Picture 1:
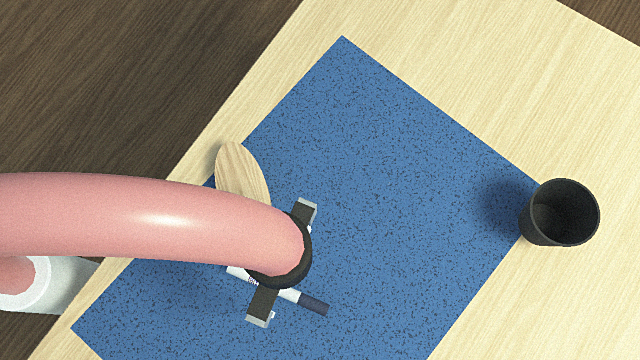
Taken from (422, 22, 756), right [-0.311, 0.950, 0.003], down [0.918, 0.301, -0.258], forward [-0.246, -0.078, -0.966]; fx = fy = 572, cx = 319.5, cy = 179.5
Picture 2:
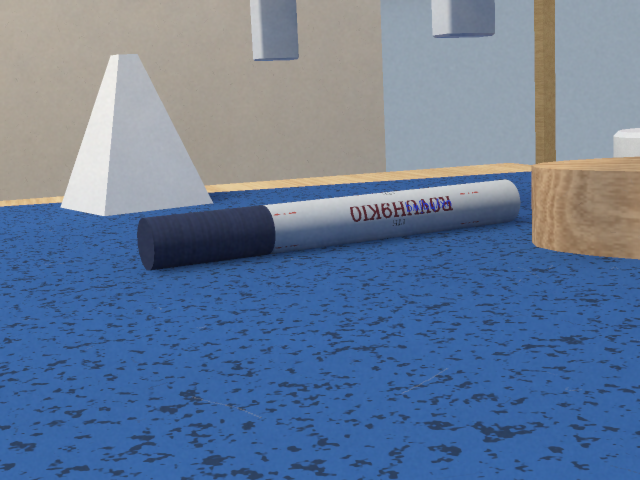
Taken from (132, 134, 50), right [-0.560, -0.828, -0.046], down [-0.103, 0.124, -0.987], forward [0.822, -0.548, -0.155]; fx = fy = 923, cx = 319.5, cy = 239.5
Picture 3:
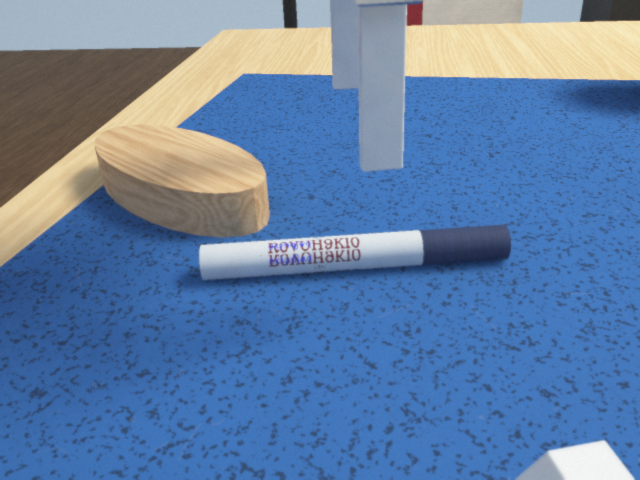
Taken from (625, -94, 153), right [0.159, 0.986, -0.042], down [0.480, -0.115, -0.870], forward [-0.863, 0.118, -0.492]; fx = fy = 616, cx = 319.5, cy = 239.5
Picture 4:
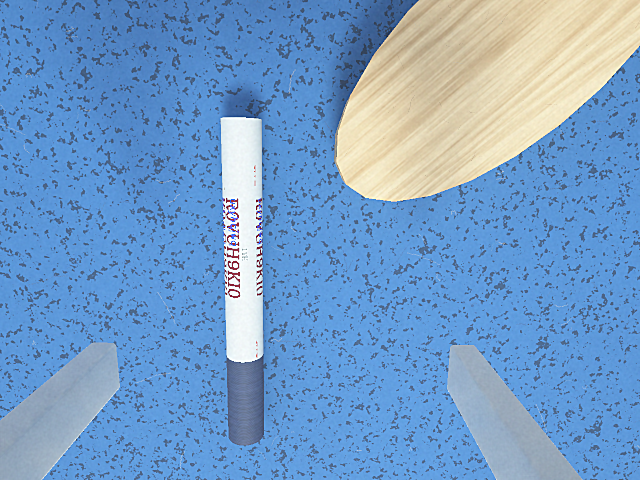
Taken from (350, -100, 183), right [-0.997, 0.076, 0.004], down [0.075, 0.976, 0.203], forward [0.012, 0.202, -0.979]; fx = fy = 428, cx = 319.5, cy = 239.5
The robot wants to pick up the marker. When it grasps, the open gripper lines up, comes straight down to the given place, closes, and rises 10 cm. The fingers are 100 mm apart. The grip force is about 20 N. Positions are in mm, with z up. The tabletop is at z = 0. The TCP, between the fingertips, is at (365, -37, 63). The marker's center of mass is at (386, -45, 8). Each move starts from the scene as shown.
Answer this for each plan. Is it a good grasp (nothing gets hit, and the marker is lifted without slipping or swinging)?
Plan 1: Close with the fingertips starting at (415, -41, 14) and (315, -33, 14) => No
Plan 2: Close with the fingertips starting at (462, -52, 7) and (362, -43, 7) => Yes
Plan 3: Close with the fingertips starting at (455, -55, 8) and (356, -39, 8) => Yes
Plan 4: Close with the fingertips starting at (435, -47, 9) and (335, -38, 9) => Yes
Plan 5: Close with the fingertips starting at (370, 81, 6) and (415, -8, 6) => No
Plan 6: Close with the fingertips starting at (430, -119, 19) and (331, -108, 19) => No
